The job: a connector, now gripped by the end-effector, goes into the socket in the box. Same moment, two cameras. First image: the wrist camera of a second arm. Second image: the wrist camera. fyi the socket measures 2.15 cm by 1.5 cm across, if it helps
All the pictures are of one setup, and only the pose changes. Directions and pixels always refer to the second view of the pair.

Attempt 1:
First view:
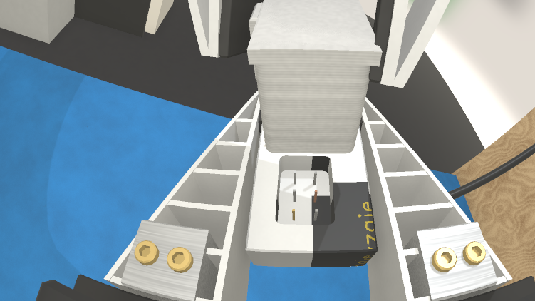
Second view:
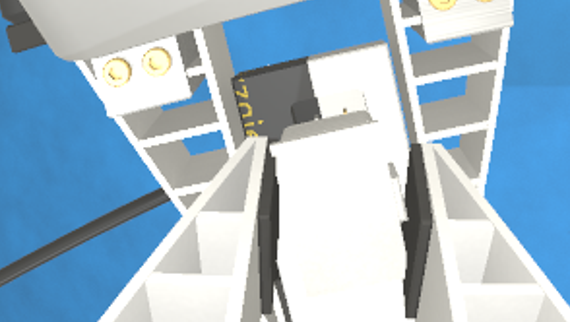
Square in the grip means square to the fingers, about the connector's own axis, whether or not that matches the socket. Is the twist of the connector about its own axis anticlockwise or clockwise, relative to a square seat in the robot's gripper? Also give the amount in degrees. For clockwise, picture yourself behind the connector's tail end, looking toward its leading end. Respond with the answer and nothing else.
15 degrees anticlockwise
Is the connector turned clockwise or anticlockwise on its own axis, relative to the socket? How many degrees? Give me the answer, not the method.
0 degrees
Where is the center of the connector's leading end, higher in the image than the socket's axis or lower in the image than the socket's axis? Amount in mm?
0.1 mm higher
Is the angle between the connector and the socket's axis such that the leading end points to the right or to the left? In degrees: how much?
0 degrees
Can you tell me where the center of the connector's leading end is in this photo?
[339, 180]
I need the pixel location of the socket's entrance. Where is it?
[337, 147]
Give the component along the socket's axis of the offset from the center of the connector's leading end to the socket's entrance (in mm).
29.3

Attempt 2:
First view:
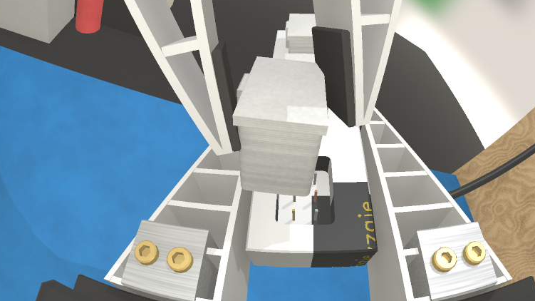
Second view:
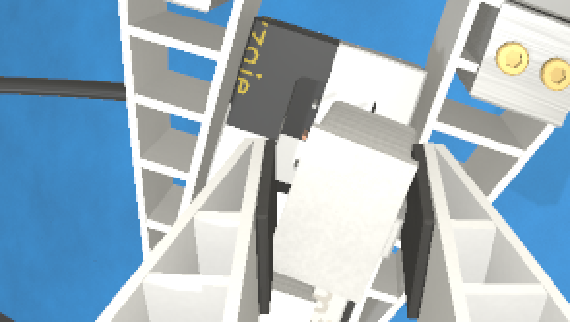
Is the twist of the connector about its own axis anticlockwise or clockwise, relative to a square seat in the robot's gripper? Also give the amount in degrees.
17 degrees clockwise
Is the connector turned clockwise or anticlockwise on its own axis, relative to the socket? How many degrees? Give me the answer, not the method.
2 degrees clockwise
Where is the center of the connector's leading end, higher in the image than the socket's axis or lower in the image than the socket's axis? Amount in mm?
2.1 mm lower
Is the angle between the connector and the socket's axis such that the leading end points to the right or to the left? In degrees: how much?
8 degrees right
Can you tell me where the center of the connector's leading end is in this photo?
[354, 171]
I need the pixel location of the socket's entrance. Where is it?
[320, 143]
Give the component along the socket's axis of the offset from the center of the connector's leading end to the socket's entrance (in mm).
13.0

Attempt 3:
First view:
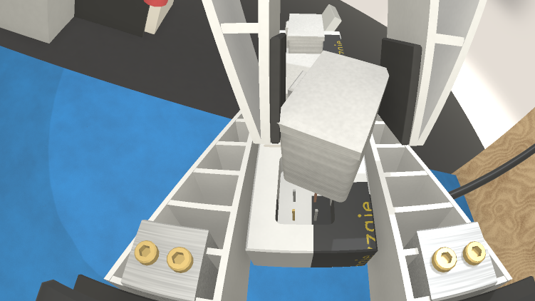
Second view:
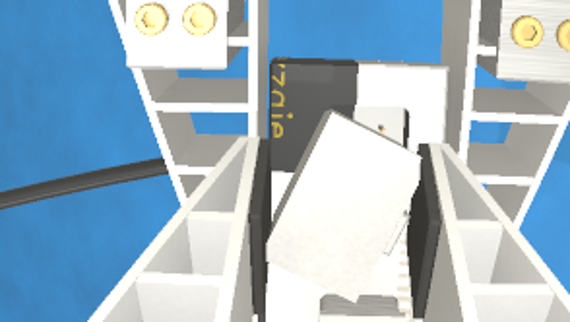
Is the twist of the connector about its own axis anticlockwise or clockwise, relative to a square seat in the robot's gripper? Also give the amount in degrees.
25 degrees clockwise
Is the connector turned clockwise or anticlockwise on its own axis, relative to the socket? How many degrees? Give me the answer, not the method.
25 degrees clockwise
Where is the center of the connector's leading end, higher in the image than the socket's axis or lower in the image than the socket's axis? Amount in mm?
0.7 mm lower
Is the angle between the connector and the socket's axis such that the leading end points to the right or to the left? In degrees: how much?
1 degree left
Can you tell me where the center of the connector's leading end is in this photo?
[338, 184]
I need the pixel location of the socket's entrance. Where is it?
[365, 164]
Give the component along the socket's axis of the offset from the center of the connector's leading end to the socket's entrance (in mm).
13.7

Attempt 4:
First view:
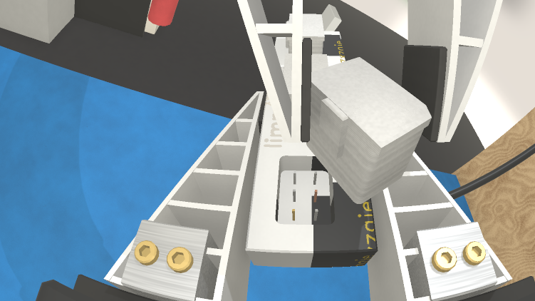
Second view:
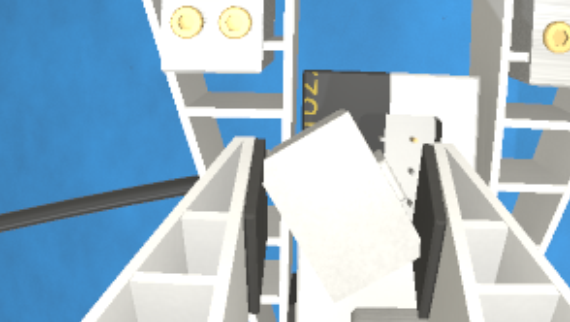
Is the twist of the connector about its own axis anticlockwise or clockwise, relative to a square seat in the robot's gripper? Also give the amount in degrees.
32 degrees anticlockwise
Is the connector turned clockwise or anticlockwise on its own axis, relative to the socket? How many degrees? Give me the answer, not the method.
32 degrees anticlockwise
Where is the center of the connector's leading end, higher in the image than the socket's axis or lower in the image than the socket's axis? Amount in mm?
0.2 mm lower
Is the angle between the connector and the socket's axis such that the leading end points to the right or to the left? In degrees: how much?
0 degrees
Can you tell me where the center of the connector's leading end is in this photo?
[338, 184]
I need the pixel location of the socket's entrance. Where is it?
[398, 174]
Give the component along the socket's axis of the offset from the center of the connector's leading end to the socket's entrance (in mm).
12.5
